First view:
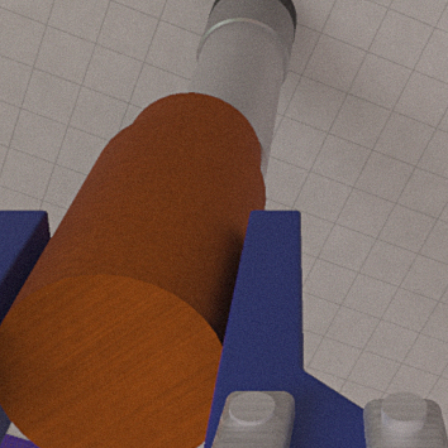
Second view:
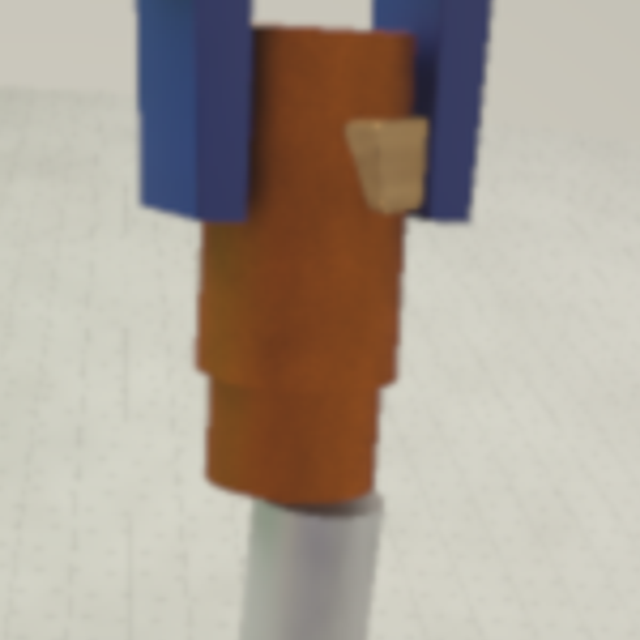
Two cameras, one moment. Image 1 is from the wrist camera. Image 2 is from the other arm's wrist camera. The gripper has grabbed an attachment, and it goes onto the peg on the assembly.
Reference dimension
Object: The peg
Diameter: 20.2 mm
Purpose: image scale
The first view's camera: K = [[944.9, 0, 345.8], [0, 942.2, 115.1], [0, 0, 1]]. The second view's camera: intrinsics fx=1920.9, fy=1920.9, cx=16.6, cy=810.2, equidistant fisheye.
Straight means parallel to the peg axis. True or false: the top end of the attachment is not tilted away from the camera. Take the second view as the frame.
False
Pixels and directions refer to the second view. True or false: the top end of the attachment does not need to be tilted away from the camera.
True
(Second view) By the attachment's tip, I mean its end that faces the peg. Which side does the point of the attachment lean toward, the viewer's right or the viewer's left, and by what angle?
The viewer's right, 2.3°
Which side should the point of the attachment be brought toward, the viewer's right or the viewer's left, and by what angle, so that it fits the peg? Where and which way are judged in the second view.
The viewer's left, 2.3°
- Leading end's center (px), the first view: (193, 155)
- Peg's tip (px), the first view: (215, 163)
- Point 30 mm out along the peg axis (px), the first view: (191, 253)
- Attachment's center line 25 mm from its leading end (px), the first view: (171, 215)
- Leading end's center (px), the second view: (289, 481)
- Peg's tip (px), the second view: (318, 494)
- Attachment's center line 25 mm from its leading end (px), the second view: (298, 319)
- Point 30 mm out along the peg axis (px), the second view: (338, 303)
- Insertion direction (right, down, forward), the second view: [-0.04, 0.87, 0.50]
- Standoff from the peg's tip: 1.4 mm
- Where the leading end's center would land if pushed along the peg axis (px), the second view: (288, 490)
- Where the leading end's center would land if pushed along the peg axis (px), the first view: (194, 152)
